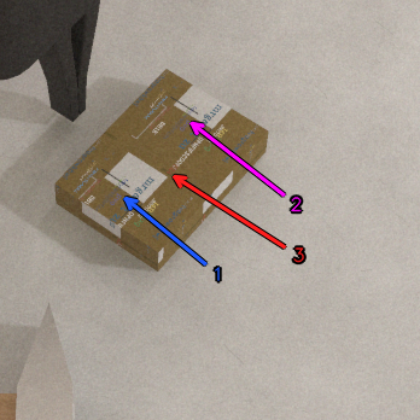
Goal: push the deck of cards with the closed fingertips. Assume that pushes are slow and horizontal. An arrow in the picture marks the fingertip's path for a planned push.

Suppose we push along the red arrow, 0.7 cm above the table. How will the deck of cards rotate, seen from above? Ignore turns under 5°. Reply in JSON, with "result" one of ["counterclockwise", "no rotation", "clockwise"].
{"result": "no rotation"}
